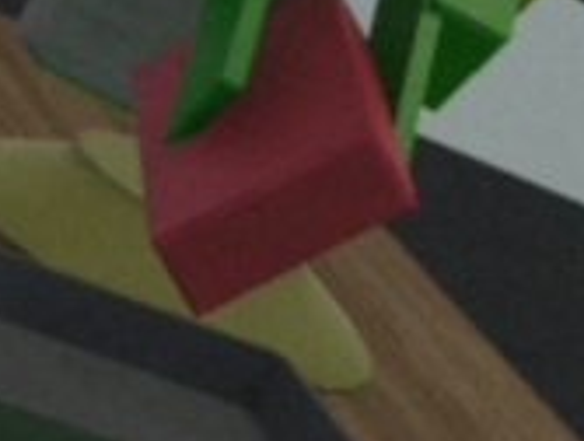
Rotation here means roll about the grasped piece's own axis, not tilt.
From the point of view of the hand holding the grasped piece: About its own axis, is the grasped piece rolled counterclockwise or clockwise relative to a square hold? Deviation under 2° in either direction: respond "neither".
counterclockwise
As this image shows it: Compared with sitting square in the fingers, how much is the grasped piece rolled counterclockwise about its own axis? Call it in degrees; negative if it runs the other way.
-31.7
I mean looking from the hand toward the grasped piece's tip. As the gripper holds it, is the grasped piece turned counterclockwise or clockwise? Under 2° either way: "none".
counterclockwise
